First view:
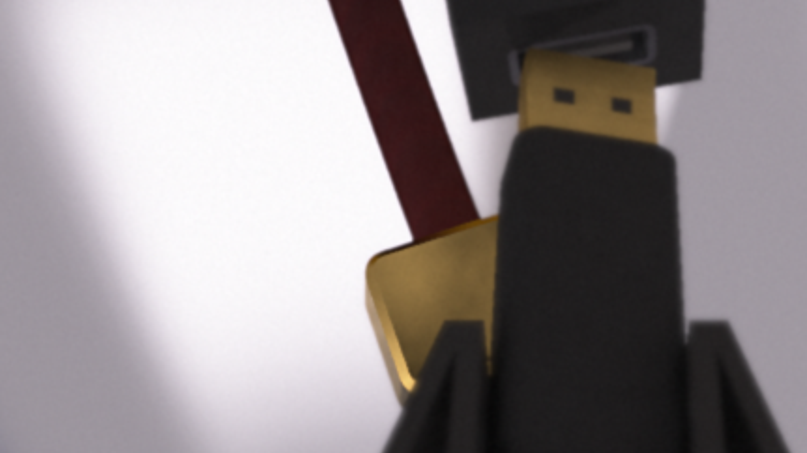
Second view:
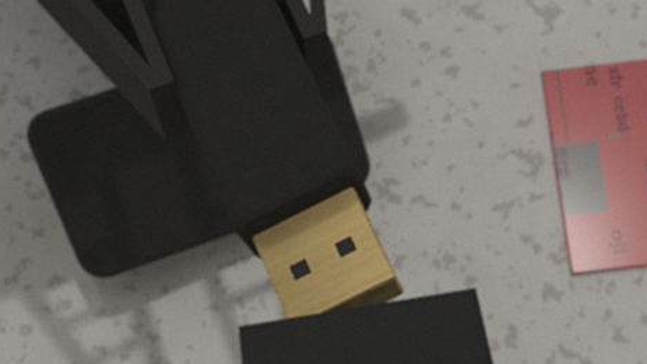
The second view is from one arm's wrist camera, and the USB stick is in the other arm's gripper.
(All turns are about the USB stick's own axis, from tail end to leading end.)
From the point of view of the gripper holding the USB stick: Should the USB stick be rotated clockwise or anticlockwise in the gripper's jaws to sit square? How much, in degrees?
13.2° anticlockwise
